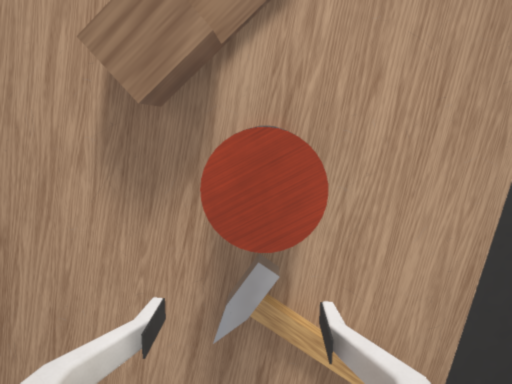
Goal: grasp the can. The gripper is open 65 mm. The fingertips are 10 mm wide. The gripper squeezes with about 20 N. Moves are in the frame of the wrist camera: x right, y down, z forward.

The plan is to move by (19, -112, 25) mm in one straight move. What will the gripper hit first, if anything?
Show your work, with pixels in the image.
Path of the gripper's tip: (242, 310) to (282, 64)
Height above the table: 175 mm to 129 mm
Nothing is in the way.
Answer: Nothing

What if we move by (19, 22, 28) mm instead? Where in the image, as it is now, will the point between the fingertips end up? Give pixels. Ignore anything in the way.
(283, 336)

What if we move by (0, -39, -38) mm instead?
(237, 225)

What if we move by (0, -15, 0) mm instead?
(242, 273)

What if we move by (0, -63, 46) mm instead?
(245, 169)

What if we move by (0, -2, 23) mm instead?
(243, 291)

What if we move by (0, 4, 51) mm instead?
(245, 289)

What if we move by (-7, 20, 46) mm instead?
(232, 320)
